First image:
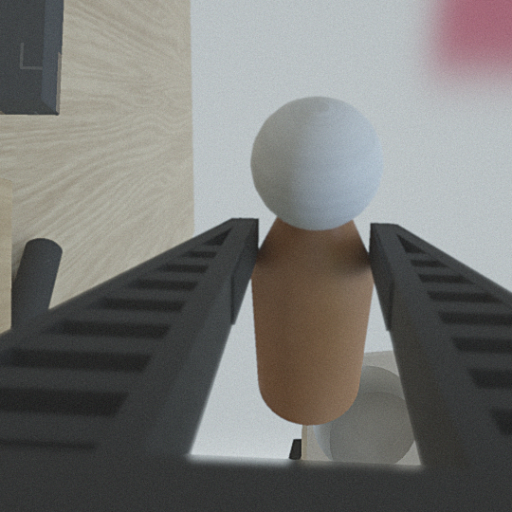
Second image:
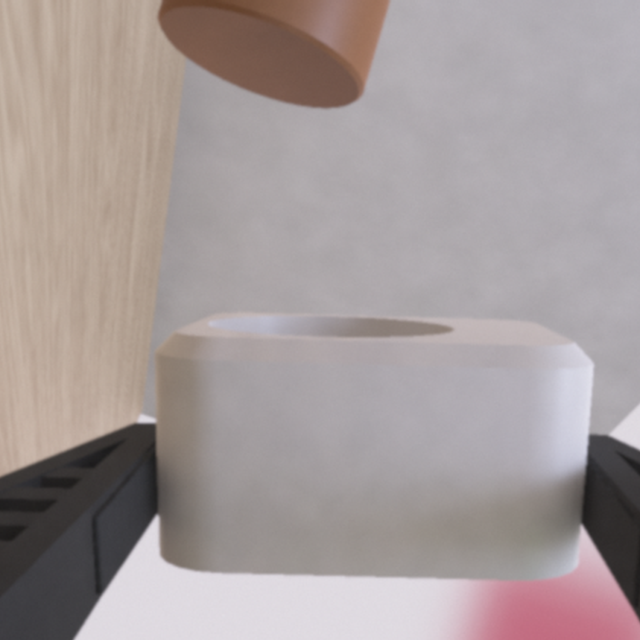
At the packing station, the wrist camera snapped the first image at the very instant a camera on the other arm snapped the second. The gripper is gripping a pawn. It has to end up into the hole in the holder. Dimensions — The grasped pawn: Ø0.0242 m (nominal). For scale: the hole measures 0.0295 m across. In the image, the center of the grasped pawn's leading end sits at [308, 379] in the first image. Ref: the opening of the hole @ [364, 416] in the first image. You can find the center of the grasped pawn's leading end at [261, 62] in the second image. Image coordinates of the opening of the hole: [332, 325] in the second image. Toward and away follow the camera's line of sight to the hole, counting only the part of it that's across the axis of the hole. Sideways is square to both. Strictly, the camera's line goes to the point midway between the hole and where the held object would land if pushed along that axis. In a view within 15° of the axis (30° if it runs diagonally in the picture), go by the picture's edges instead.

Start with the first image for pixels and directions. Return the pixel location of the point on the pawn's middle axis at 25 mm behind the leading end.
[310, 314]

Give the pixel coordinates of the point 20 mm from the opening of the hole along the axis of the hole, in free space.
[351, 391]

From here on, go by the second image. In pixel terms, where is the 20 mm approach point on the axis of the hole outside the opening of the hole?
[334, 151]

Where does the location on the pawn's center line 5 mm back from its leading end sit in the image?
[273, 19]

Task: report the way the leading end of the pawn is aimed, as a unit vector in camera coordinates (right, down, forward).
[-0.28, 0.96, 0.01]

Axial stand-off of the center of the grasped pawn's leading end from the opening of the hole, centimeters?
2.95 cm

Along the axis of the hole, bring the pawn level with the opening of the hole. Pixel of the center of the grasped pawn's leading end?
[261, 323]

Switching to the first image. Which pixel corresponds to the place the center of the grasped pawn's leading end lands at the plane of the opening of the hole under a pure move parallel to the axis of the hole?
[334, 417]

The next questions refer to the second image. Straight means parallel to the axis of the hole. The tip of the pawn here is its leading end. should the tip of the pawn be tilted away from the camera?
yes

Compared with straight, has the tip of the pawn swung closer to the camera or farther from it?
closer

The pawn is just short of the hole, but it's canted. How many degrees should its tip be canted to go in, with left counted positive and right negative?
-15.8°

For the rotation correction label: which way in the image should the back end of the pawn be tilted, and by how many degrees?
Left, 15.8°

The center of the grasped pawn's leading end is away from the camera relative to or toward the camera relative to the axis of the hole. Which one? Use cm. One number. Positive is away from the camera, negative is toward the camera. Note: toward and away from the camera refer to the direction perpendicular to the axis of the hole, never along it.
0.10

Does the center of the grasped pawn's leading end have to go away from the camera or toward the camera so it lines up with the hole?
Toward

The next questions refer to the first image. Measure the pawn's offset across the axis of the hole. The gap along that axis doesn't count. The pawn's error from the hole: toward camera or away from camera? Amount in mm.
Away from camera, 4.5 mm.

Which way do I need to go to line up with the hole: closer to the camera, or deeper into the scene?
Closer to the camera.
